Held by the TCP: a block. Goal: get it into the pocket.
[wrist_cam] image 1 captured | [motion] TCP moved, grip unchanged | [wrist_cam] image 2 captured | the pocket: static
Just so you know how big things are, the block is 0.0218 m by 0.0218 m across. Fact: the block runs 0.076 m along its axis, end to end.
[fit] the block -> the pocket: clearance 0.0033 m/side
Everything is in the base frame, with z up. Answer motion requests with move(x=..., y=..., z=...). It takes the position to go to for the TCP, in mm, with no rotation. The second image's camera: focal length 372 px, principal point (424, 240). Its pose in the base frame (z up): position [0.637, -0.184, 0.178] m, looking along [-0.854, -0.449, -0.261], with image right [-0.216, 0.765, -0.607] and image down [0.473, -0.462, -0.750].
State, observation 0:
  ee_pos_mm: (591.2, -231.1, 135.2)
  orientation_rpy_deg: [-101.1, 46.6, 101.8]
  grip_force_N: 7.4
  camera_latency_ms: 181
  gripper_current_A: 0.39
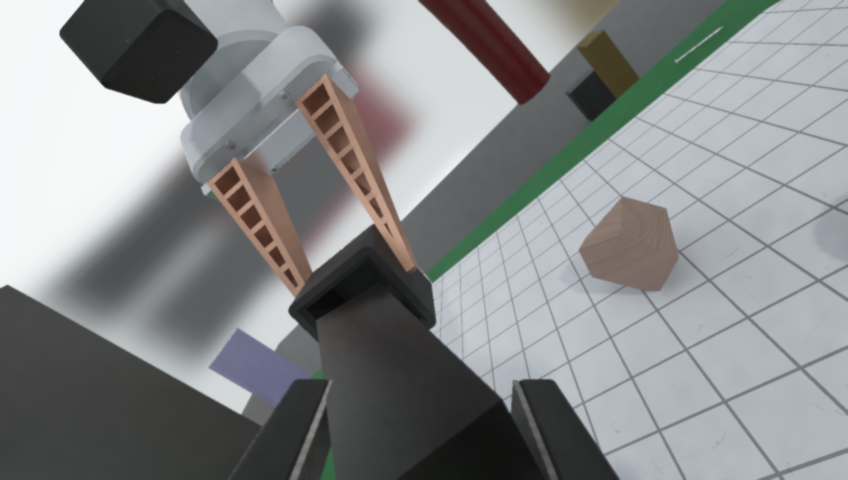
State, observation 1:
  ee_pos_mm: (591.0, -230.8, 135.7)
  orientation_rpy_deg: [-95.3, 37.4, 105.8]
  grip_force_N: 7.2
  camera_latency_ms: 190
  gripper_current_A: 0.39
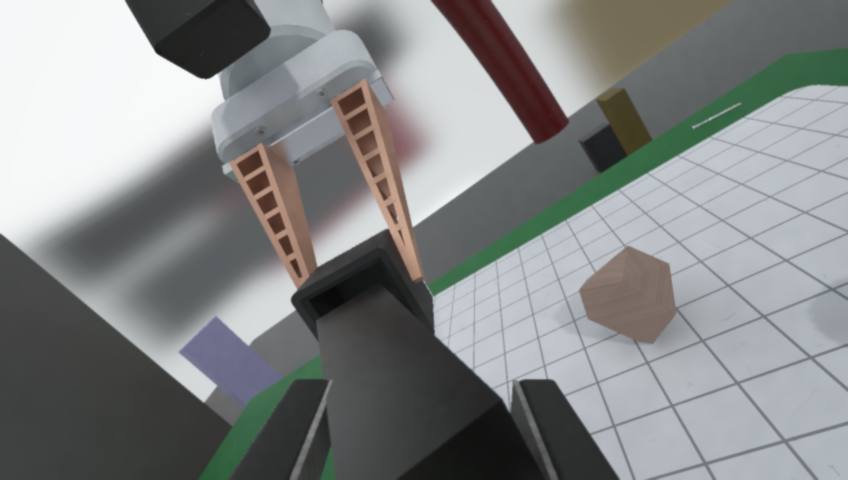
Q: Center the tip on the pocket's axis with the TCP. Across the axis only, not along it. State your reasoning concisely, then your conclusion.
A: Now at (591.0, -230.8, 135.7)
Move by (0.8, -2.5, 0.5)
x: 591.0 + 0.8 = 591.8
y: -230.8 - 2.5 = -233.3
z: 135.7 + 0.5 = 136.2
=> move(x=591.8, y=-233.3, z=136.2)

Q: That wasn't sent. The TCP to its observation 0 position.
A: move(x=591.2, y=-231.1, z=135.2)
